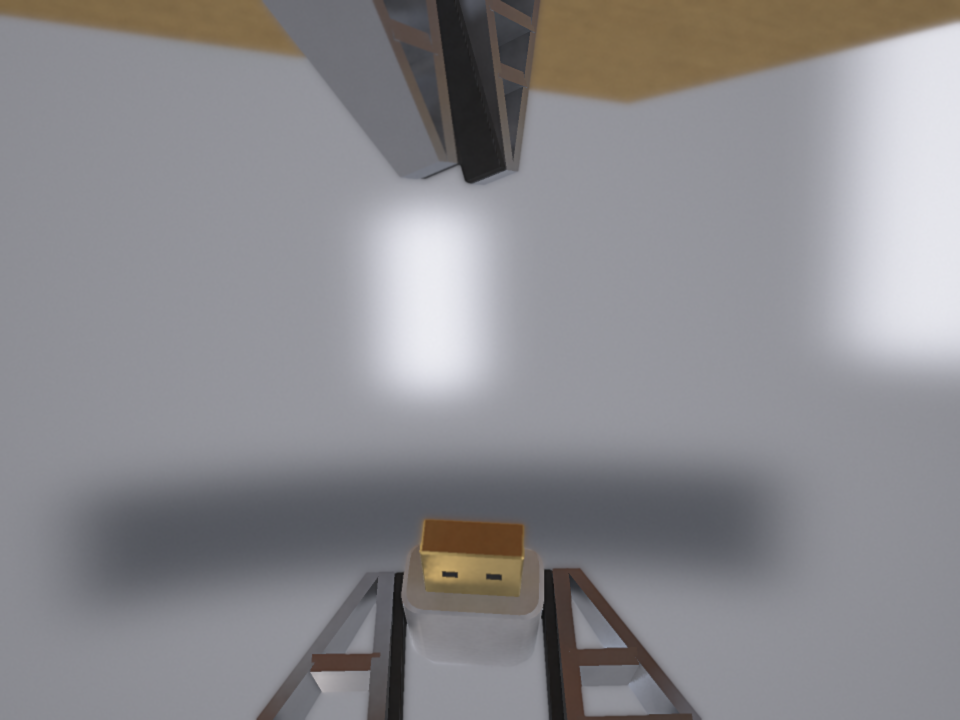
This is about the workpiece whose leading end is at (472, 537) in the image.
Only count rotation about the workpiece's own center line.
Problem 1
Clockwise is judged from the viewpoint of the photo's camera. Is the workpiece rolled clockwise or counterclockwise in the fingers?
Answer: Clockwise
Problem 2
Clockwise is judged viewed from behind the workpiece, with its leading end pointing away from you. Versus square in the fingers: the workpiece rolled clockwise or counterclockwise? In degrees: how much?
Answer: Counterclockwise, 4.5°
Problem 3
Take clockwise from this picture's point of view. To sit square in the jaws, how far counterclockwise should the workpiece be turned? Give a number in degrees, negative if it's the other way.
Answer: 4.5
